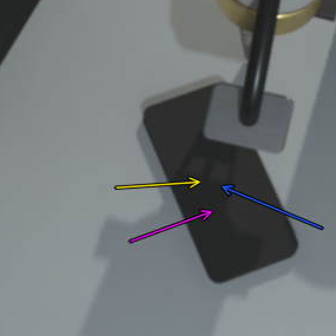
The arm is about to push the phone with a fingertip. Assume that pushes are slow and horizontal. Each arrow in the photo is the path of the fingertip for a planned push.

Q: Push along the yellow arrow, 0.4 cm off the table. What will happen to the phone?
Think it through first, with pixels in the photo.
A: The push goes from (116, 187) to (199, 182).
In the photo, it goes mostly right.
The center of mass is at (218, 180).
The push's line passes through the center of mass.
Pushing right, through the center of mass, slides it with almost no turn.
Answer: It slides along with almost no turn.
